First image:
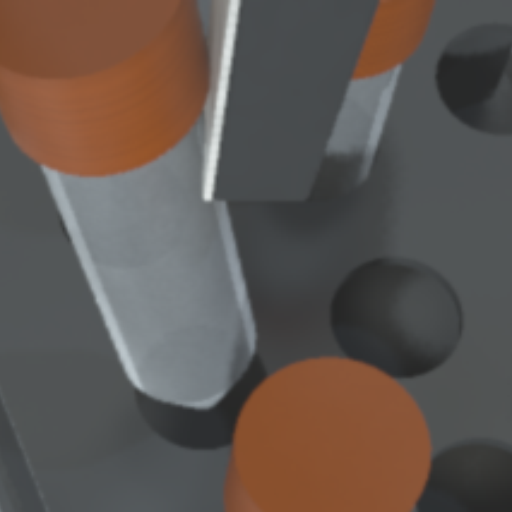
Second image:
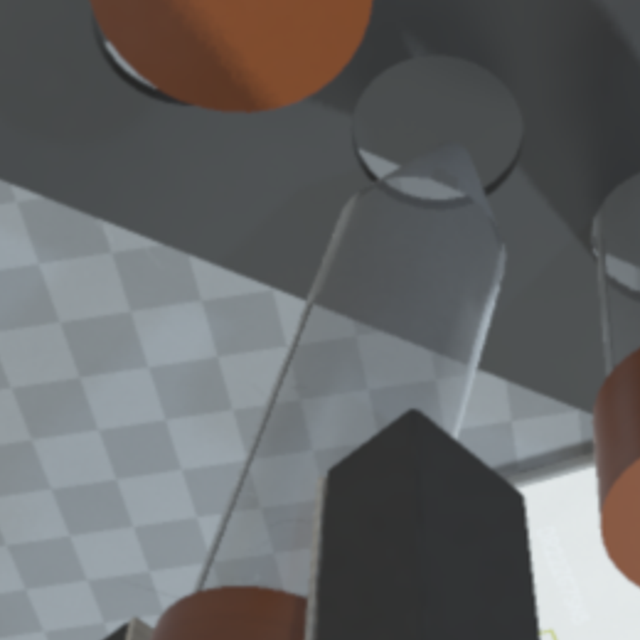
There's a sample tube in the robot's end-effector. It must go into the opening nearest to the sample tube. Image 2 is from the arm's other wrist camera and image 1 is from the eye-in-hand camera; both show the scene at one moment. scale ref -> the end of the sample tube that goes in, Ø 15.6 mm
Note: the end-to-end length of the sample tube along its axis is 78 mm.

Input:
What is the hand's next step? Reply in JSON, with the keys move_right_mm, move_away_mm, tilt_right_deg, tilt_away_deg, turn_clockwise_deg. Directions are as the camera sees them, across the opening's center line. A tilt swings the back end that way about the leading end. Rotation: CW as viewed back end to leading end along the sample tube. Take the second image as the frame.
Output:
{"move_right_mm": -1.4, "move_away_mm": -1.2, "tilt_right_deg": 10, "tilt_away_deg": -6, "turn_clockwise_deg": 0}

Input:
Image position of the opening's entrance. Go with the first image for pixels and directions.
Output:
(201, 387)

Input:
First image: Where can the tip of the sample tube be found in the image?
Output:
(204, 393)

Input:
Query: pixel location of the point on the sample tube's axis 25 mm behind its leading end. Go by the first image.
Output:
(172, 295)

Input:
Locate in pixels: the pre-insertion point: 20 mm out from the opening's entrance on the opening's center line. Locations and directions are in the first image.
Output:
(212, 317)

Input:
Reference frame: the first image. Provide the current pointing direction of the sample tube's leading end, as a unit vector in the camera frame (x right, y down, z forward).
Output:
[0.20, 0.31, 0.93]

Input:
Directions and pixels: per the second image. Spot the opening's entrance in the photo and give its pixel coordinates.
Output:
(437, 135)

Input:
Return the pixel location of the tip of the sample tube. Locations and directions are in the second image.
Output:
(450, 158)

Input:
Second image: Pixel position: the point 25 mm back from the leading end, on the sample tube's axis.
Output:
(394, 326)

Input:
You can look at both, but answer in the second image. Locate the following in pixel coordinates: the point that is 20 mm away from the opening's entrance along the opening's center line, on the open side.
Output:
(432, 248)

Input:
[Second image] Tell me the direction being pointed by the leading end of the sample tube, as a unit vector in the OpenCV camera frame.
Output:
[0.20, -0.72, 0.67]

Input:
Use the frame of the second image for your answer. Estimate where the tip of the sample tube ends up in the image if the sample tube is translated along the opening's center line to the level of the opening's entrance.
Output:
(451, 146)

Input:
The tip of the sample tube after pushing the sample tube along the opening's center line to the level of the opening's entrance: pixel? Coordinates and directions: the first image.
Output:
(202, 401)

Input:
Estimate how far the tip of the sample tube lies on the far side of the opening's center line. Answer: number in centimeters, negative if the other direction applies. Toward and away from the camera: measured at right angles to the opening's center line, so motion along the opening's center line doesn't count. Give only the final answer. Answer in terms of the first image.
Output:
-0.18
